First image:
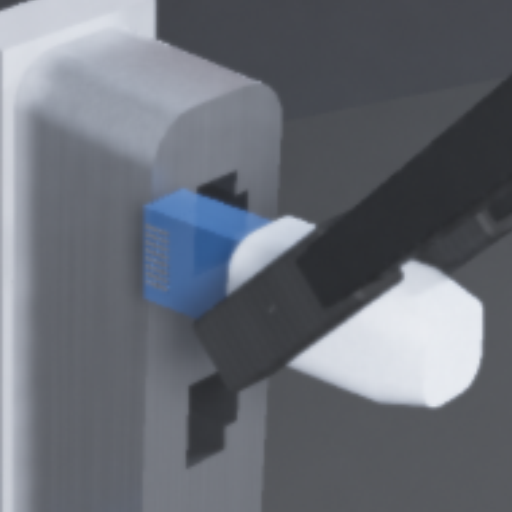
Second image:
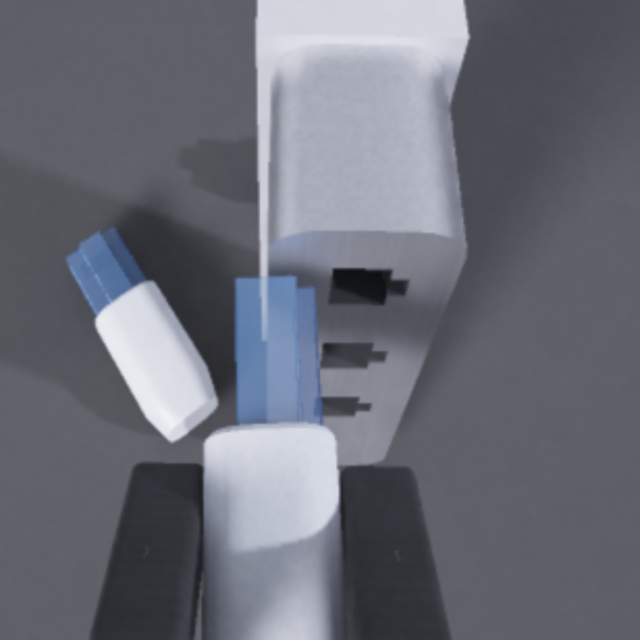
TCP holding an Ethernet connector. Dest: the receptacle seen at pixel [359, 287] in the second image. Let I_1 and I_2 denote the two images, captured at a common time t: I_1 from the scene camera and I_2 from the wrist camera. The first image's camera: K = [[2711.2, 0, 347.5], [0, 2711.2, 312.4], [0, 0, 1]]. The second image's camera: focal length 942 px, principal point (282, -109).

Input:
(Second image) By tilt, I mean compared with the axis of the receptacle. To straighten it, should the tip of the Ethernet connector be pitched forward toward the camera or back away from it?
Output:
The tip should be pitched forward toward the camera.
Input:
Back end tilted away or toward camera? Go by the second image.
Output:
toward
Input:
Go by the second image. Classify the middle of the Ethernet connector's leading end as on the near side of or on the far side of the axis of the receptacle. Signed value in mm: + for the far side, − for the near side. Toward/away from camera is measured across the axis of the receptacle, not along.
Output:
-2.4
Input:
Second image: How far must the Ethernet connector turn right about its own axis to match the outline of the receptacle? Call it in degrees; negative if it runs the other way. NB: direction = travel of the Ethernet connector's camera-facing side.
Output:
0
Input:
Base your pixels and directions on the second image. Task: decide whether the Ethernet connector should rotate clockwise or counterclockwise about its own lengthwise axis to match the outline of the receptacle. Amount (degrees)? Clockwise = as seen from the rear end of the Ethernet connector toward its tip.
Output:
0 degrees
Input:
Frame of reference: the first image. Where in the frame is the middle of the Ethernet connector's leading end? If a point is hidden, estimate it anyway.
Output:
(161, 242)
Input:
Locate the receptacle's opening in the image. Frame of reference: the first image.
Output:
(215, 223)
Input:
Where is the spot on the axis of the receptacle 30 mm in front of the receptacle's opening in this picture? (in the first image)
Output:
(409, 312)
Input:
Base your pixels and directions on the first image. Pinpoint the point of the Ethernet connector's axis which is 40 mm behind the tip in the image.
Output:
(442, 348)
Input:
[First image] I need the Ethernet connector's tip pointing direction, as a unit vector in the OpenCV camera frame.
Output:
[-0.79, -0.30, 0.54]
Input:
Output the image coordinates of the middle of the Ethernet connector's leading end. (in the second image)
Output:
(265, 296)
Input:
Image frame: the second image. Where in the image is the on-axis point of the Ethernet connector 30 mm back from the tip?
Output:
(274, 623)
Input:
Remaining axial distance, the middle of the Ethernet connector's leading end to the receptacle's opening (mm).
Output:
1.9 mm
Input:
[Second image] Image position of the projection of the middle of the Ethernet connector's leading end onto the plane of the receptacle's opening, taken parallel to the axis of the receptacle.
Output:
(266, 279)
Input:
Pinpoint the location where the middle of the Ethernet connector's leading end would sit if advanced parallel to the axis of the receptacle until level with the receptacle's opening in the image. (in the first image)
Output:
(150, 237)
